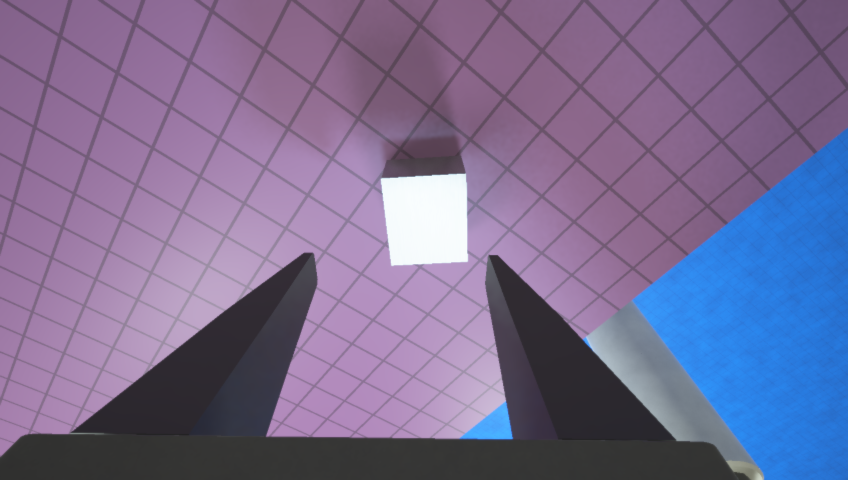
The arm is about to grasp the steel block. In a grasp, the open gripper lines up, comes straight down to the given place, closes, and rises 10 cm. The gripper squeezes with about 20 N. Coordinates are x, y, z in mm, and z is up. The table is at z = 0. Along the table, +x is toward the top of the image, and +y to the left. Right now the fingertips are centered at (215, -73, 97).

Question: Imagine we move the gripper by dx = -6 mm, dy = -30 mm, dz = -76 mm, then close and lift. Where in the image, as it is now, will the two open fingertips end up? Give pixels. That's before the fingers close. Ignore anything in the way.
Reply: (393, 212) and (516, 213)

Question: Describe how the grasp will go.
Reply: A finger hits the steel block on the way in.
